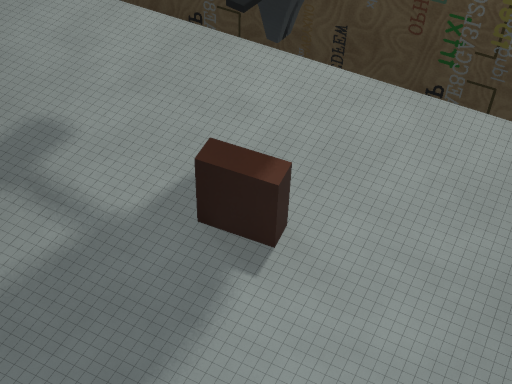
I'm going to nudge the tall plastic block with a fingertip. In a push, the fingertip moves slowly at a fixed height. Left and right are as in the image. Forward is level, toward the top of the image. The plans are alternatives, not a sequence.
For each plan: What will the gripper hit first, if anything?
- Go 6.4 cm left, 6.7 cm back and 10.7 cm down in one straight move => The tall plastic block
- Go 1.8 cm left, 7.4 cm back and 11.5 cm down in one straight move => The tall plastic block
